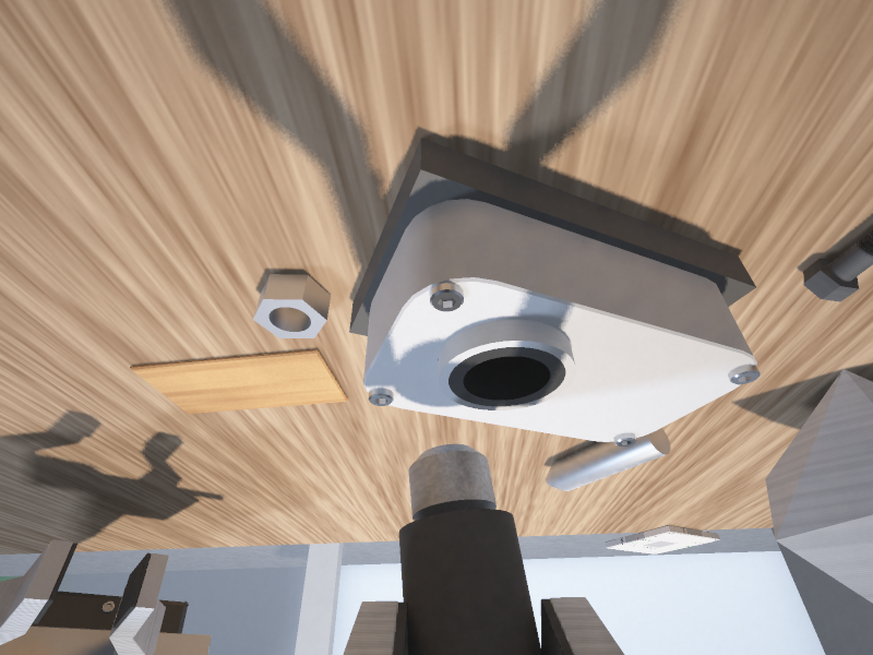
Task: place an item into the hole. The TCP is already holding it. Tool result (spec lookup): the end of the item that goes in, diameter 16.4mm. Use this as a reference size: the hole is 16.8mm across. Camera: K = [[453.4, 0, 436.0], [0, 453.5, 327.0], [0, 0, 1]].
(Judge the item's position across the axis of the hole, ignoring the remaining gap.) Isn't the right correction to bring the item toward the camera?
Yes
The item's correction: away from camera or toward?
Toward the camera.
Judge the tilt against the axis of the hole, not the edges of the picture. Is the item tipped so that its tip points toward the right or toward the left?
Its tip points toward the left.
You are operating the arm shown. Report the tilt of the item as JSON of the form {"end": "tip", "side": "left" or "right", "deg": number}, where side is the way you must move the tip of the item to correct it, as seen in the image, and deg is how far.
{"end": "tip", "side": "right", "deg": 6}
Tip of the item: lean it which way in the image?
Right
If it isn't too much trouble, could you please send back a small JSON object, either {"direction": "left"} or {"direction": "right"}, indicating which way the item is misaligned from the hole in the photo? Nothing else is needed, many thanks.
{"direction": "left"}
